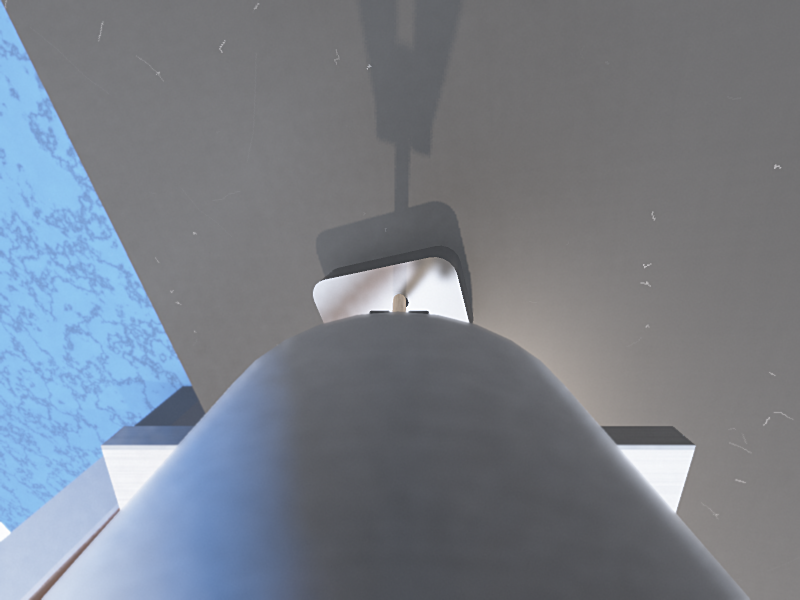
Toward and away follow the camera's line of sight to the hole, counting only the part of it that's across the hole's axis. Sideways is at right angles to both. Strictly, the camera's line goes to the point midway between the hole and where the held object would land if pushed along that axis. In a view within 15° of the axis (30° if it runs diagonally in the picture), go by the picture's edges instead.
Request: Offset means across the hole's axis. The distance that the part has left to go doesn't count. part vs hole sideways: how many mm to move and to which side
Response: 1.5 mm, right
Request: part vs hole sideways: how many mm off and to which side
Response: 1.5 mm, left
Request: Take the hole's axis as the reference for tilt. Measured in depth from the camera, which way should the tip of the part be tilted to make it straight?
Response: Toward the camera
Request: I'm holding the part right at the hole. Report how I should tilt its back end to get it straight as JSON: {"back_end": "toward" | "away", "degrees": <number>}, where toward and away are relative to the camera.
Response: {"back_end": "away", "degrees": 15}
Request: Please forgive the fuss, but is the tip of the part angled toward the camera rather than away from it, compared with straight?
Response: No
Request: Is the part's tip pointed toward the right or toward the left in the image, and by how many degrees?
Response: Toward the left, 8°
